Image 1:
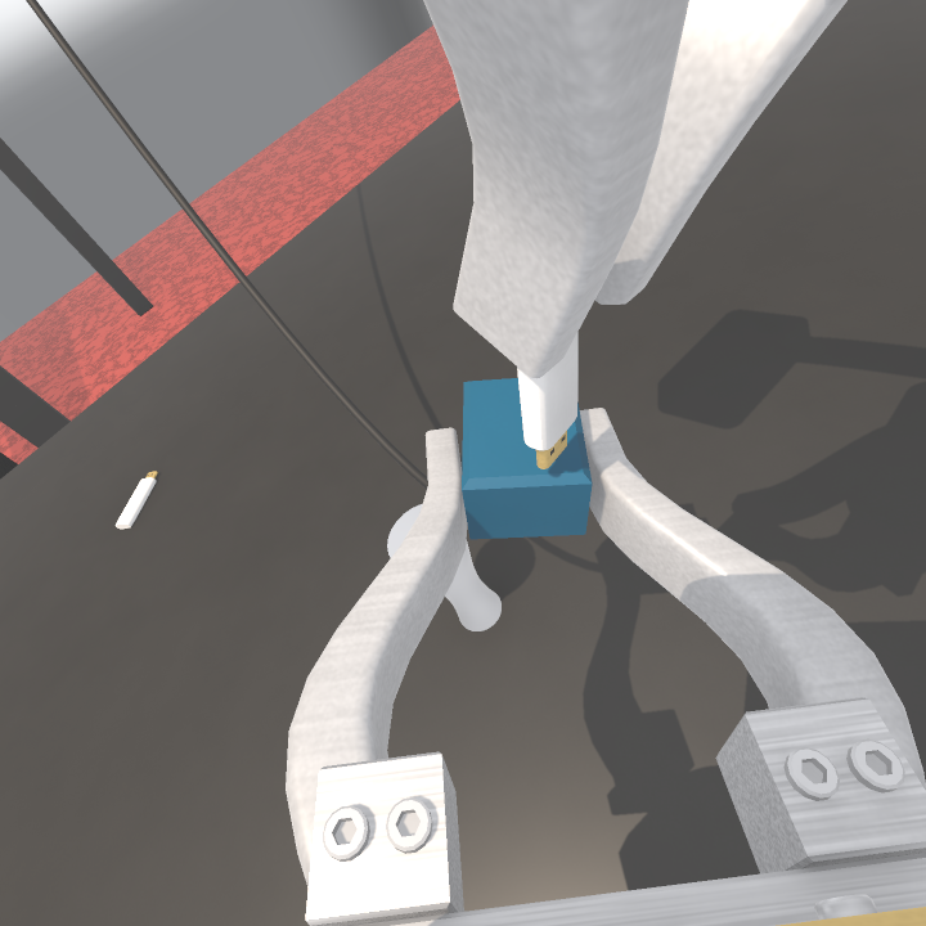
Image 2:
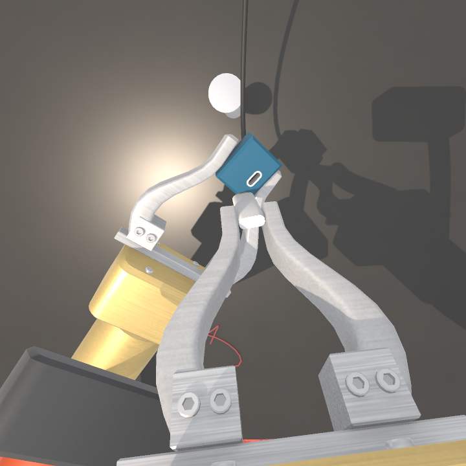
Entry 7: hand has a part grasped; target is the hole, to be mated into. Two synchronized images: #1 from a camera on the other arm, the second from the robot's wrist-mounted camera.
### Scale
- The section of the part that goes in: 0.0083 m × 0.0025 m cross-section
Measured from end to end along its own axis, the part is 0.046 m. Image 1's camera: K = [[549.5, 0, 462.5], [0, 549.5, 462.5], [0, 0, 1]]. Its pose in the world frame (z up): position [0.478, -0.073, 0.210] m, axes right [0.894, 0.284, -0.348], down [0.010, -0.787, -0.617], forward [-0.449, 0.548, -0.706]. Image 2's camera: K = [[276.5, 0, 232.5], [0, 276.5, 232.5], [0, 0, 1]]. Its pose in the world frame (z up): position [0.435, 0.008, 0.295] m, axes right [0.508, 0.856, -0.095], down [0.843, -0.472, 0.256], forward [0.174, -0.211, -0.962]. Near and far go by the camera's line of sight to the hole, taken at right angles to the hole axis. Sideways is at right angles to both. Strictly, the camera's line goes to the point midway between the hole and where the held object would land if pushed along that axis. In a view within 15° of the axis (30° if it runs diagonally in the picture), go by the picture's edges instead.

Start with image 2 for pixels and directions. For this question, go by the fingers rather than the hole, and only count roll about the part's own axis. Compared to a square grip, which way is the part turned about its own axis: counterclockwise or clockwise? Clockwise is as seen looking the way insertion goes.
counterclockwise
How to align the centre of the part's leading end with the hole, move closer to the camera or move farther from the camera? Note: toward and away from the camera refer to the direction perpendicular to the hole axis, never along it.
closer
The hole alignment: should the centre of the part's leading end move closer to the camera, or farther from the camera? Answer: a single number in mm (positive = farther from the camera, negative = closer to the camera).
-4.3
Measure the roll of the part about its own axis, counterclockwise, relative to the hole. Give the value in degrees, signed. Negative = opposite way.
-37
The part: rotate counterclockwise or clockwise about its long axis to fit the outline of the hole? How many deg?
37 deg counterclockwise
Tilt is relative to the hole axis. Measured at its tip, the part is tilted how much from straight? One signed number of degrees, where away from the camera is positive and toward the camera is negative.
+3°
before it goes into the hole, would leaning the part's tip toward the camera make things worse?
no
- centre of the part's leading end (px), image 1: [552, 454]
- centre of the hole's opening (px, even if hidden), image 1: [546, 426]
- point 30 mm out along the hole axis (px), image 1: [549, 299]
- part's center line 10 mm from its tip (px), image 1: [550, 416]
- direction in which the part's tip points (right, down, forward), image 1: [0.15, 0.66, 0.74]
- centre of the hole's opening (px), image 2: [254, 178]
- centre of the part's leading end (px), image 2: [241, 194]
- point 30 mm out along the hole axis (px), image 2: [263, 194]
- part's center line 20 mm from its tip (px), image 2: [245, 204]
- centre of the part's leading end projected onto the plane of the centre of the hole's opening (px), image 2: [241, 192]
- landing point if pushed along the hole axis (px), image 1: [551, 468]
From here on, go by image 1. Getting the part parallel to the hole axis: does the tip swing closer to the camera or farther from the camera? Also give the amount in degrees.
1 deg farther
